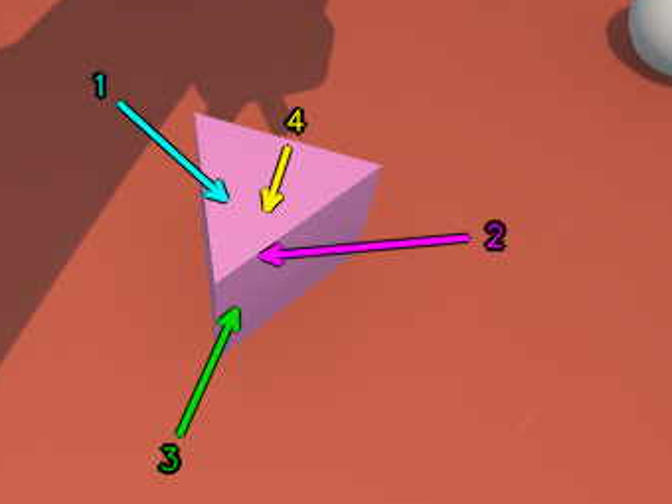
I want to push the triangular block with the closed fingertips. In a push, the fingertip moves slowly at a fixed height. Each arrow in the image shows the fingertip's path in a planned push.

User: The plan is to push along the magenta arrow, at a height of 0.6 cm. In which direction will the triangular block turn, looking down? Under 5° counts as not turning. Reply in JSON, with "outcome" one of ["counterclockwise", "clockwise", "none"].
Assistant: {"outcome": "counterclockwise"}
